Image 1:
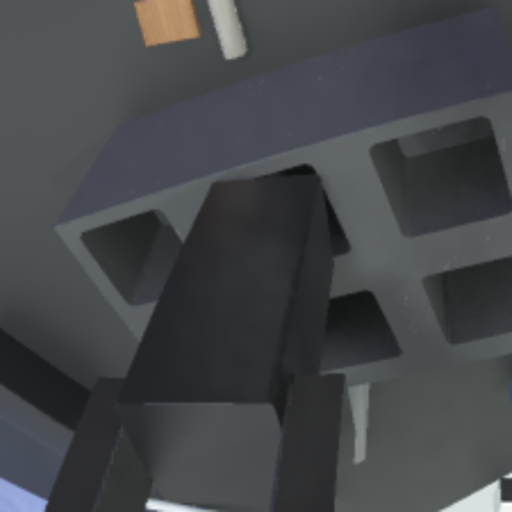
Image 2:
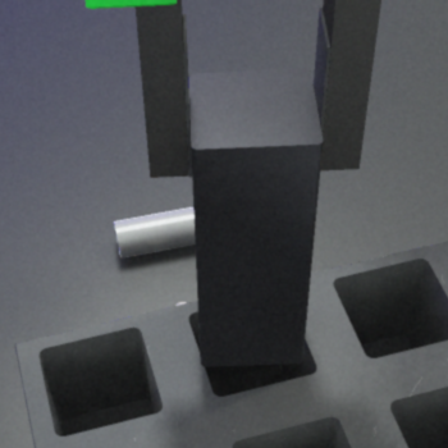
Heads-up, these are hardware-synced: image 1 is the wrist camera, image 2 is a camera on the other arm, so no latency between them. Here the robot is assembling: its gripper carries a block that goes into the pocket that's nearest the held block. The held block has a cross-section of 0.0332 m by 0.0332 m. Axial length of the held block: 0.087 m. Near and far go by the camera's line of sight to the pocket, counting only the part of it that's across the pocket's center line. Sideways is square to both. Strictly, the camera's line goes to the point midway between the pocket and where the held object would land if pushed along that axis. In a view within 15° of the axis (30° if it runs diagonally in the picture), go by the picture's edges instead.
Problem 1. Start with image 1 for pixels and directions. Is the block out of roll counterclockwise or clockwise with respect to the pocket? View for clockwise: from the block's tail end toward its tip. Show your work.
Across its tip, its midline runs from (221, 229) to (328, 222)
Matched to the pocket, that would run from (225, 240) to (324, 211)
So it's rolled about 14° clockwise
=> Clockwise
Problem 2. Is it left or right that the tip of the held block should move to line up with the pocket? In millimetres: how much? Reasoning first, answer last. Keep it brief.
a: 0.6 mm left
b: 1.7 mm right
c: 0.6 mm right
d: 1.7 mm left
Tip at (273, 226), pocket at (280, 223)
Gap along the axis ≈ 5.2 mm
Pushed straight in, it lands at (276, 215)
Its miss has a component of 5.6 px left
Scale that way ≈ 3.23 px/mm
Offset = 5.6 / 3.23 = 1.7 mm
=> b
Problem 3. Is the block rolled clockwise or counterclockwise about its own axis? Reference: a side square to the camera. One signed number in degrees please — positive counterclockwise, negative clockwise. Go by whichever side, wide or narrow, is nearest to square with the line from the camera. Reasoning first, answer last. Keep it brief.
Across its tip, its midline runs from (221, 229) to (328, 222)
Square to the camera, that would run from (221, 210) to (326, 241)
So it's rolled about 24° counterclockwise
=> 24
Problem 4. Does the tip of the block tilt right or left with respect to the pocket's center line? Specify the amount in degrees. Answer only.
Right, 2°
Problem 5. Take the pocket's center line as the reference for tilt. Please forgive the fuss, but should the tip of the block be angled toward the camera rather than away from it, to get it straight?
Yes
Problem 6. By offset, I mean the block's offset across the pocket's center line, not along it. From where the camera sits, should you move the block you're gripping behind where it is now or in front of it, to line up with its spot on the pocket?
Behind
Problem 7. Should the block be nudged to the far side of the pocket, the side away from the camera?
Yes
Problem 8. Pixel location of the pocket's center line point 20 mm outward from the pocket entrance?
(270, 266)
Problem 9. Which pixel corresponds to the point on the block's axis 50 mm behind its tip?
(242, 338)
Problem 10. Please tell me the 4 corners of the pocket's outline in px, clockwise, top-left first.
(205, 193), (311, 161), (353, 251), (254, 276)
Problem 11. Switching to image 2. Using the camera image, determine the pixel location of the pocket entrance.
(251, 342)
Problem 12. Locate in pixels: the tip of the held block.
(248, 326)
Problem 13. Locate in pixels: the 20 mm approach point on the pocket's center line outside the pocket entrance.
(252, 306)
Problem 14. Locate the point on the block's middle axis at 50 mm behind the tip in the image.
(251, 213)
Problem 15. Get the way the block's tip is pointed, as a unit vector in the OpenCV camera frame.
[0.04, 0.65, 0.76]
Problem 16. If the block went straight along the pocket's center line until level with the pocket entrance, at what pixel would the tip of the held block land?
(248, 335)
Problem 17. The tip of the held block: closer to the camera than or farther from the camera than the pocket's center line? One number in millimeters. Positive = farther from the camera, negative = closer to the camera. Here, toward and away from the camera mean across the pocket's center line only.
2.9
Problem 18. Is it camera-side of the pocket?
No.
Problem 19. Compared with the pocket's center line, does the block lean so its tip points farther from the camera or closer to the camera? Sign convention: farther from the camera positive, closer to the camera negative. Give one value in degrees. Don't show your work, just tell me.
-5
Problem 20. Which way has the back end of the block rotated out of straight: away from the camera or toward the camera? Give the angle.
Away from the camera, 5°
